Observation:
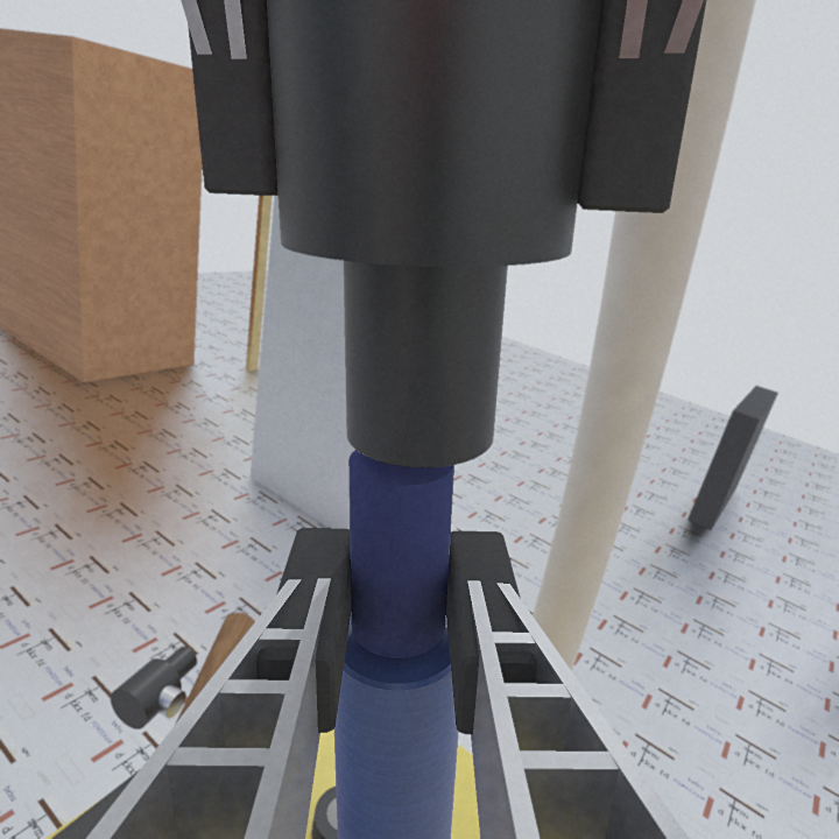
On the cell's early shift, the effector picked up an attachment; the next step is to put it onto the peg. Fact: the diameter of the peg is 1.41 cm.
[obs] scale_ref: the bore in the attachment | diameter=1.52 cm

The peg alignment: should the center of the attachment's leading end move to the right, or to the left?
left
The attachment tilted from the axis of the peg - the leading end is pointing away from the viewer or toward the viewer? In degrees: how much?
0.0°
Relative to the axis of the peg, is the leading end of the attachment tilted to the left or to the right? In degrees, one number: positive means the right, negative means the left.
0.0
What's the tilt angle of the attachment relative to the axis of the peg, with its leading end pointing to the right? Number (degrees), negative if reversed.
0.0
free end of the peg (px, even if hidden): [402, 446]
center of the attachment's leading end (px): [420, 435]
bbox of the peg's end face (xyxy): [363, 430, 440, 463]
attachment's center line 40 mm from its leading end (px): [431, 87]
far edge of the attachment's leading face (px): [419, 408]
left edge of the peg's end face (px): [363, 445]
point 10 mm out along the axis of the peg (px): [403, 374]
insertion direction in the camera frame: [-0.03, 0.92, 0.39]
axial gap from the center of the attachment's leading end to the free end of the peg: 1.9 mm
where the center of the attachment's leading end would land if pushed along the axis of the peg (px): [419, 448]
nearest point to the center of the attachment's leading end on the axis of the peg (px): [402, 433]
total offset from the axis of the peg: 2.4 mm
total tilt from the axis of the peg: 0.0°
